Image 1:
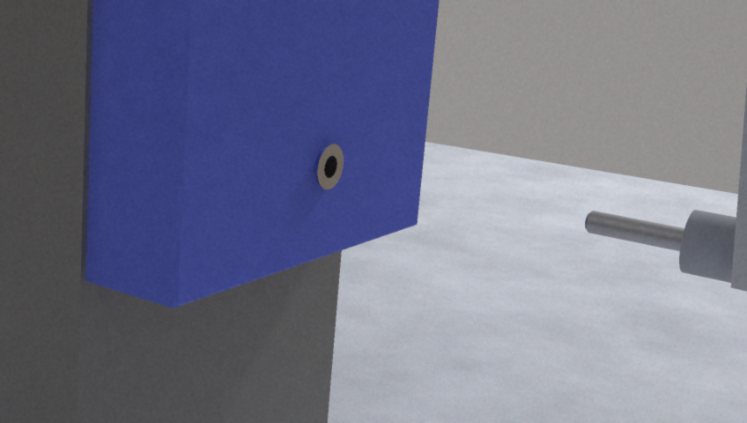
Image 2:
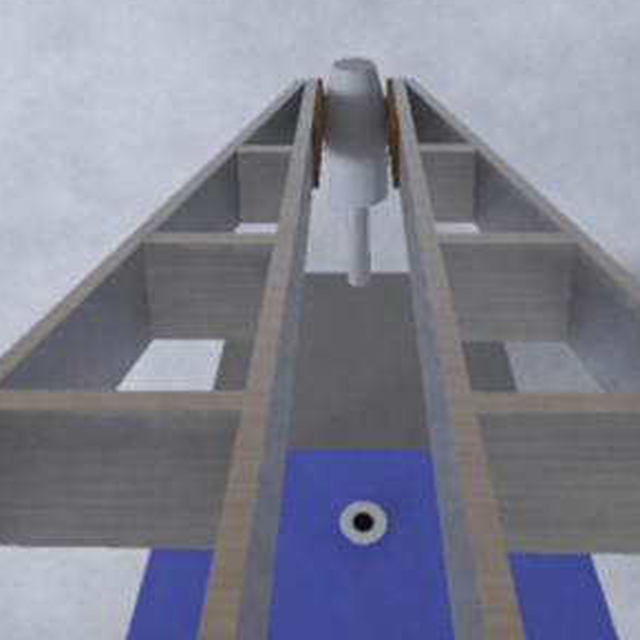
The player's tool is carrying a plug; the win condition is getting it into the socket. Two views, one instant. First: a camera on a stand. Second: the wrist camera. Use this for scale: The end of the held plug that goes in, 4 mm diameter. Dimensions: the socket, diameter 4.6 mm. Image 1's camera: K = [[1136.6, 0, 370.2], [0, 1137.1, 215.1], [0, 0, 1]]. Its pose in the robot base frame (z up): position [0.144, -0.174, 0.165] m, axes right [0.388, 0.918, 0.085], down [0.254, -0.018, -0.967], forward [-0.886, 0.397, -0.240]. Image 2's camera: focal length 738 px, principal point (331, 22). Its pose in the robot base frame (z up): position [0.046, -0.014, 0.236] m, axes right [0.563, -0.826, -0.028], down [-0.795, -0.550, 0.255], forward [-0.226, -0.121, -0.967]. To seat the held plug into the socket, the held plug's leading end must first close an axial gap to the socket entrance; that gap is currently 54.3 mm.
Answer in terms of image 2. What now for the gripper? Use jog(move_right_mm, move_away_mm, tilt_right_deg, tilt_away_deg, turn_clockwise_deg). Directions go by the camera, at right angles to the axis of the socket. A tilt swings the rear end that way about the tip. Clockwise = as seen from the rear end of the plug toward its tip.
jog(0.3, 0.0, 1, 1, 0)
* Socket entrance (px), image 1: (330, 166)
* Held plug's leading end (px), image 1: (587, 221)
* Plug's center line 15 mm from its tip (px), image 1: (671, 237)
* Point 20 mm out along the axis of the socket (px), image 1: (417, 185)
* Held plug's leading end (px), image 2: (359, 282)
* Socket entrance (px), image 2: (363, 522)
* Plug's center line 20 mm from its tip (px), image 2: (356, 181)
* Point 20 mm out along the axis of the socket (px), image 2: (362, 439)
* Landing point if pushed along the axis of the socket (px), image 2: (361, 522)
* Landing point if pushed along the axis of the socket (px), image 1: (331, 166)
